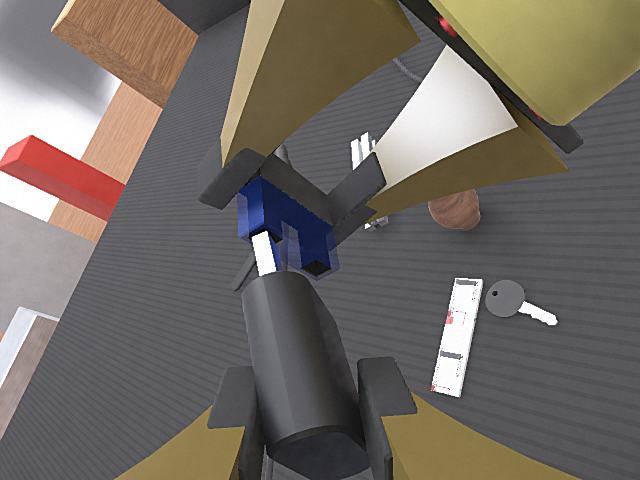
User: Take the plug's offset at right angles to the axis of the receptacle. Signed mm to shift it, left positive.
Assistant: -3.6 mm
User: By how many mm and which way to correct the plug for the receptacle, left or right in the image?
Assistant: 3.6 mm right
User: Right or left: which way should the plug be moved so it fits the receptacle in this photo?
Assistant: right
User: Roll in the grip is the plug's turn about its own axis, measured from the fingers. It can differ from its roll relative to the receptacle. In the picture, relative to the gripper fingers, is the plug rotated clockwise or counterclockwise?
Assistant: It's rotated counterclockwise.
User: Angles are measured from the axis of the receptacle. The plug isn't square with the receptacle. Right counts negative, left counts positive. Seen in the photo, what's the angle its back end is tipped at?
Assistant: -6.6°
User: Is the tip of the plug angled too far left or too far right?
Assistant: Too far left
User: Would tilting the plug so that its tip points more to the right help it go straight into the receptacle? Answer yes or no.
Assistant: yes
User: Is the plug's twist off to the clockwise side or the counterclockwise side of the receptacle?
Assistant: clockwise
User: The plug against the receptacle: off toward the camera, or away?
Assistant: toward the camera
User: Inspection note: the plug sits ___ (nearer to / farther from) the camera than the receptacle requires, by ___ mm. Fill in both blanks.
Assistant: Nearer to, 4.7 mm
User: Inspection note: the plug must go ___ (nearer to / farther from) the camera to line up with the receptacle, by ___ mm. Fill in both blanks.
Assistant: Farther from, 4.7 mm
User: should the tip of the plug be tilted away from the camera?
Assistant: no
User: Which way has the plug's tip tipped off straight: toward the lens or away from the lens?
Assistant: Away from the lens, by 4.3°.
